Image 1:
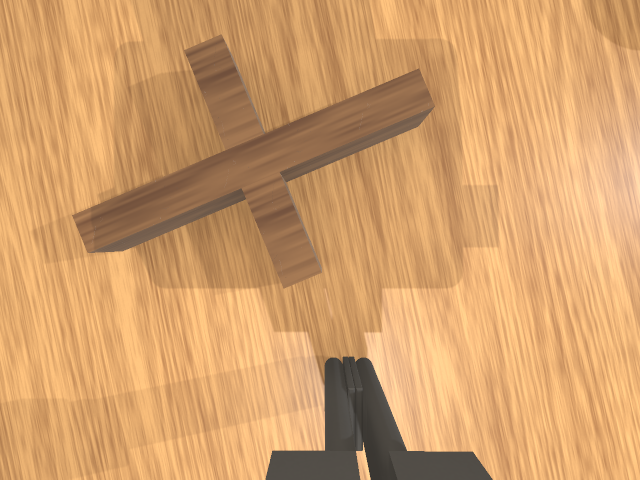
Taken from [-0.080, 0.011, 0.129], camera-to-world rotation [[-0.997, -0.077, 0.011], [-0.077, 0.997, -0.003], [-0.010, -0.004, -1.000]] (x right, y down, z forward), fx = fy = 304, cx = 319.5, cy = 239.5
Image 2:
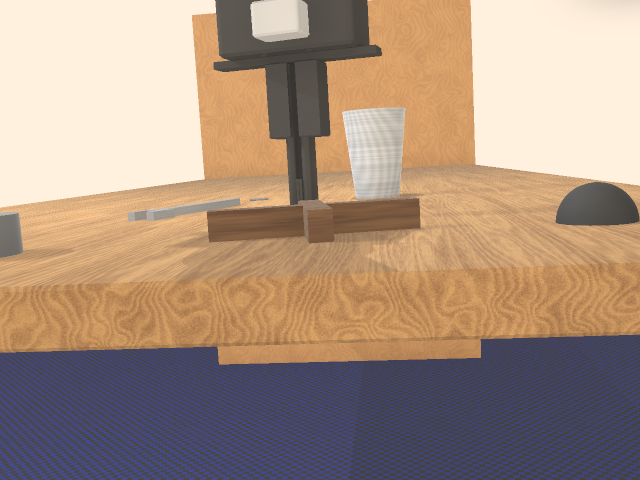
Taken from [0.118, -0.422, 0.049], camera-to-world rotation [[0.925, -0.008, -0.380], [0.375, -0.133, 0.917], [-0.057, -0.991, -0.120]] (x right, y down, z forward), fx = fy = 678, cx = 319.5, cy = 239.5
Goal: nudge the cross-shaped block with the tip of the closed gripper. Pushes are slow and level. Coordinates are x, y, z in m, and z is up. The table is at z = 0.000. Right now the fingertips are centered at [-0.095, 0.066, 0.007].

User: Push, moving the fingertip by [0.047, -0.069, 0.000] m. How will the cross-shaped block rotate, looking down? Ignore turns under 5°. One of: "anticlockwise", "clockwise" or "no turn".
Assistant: clockwise

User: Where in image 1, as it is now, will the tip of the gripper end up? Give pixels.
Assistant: [244, 200]

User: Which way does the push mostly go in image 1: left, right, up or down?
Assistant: up

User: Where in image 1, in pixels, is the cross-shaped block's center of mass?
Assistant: [258, 167]

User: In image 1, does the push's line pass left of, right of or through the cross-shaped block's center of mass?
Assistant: Left of it

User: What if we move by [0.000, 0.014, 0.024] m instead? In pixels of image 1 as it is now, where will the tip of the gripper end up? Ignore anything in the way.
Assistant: [351, 458]

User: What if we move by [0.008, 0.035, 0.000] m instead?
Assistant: [321, 465]

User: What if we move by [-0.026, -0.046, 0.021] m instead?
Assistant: [443, 276]
